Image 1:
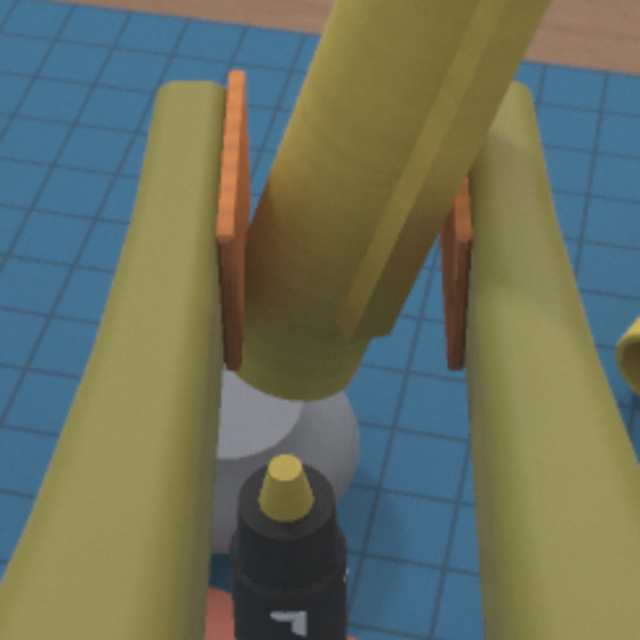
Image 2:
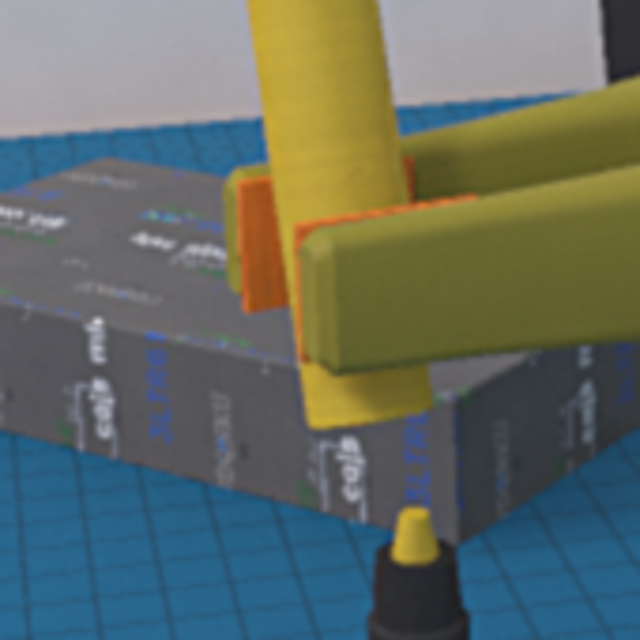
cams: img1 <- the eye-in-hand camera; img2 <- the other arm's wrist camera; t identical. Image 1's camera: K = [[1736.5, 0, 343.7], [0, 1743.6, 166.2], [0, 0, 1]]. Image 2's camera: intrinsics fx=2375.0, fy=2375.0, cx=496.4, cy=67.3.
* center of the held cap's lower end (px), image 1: (285, 343)
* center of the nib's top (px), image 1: (285, 467)
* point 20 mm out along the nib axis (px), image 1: (280, 323)
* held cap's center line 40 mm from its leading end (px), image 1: (427, 13)
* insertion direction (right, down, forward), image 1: [0.00, 0.75, 0.66]
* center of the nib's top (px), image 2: (414, 513)
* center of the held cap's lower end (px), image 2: (372, 417)
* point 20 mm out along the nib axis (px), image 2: (408, 347)
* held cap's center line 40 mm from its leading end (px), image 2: (319, 66)
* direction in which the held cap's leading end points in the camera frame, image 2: [0.15, 0.99, -0.05]
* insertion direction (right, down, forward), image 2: [0.03, 0.97, 0.23]
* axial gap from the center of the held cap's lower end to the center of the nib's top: 12.4 mm
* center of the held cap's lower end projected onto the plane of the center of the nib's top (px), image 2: (376, 520)
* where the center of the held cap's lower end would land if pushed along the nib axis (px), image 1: (288, 430)
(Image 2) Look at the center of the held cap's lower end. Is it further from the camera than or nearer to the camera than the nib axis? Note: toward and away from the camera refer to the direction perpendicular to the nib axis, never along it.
nearer
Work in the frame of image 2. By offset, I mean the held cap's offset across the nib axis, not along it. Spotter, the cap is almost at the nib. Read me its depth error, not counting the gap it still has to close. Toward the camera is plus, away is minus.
+1.5 mm
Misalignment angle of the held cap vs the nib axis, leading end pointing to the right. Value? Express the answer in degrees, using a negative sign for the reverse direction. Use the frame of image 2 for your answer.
6
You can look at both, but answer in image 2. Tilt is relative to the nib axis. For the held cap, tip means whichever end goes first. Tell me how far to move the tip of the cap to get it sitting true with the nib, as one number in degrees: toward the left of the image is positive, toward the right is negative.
6°
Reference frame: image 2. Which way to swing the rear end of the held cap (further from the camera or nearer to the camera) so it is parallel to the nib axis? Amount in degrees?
nearer, 16°
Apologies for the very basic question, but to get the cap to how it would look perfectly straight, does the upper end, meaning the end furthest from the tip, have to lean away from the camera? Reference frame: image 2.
No
